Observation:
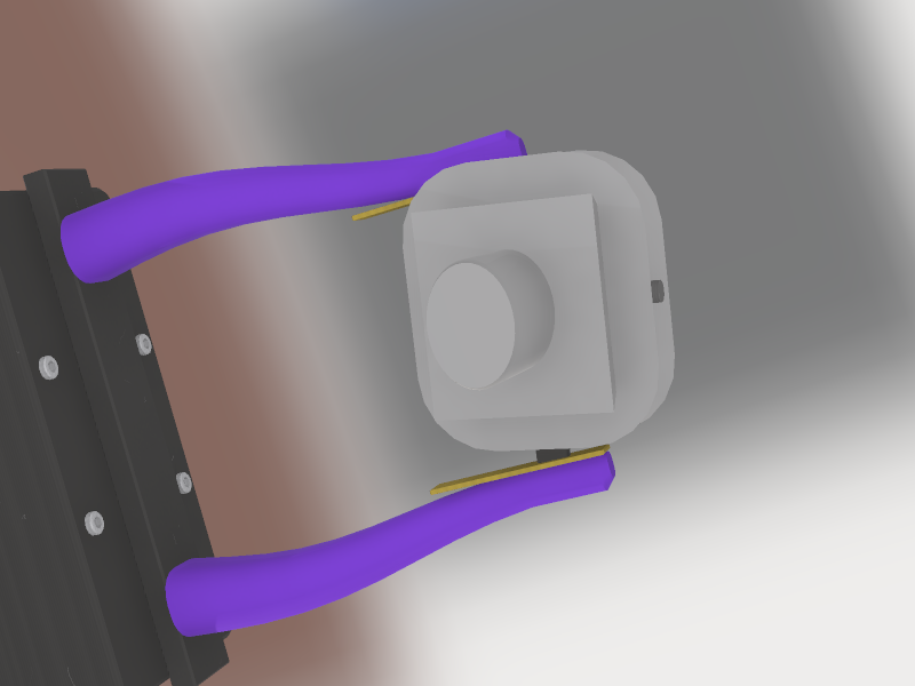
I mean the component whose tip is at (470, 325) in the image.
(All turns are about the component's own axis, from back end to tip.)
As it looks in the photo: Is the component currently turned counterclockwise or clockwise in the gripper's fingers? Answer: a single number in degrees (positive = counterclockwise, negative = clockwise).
-10.1
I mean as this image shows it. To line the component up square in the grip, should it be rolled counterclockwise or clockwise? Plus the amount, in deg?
counterclockwise, 10.1°
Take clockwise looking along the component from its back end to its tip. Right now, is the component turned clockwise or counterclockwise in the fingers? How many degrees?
counterclockwise, 10.1°
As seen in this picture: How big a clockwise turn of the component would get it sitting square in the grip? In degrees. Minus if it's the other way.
-10.1
